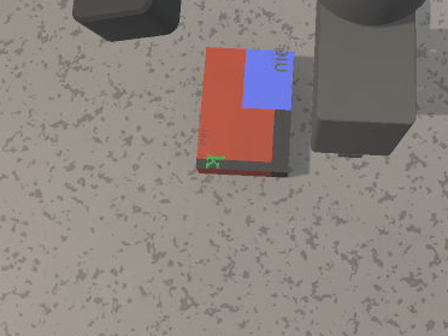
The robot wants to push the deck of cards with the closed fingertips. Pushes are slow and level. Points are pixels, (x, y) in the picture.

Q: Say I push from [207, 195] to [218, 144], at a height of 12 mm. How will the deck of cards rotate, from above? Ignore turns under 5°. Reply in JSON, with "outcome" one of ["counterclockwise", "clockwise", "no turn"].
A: {"outcome": "clockwise"}
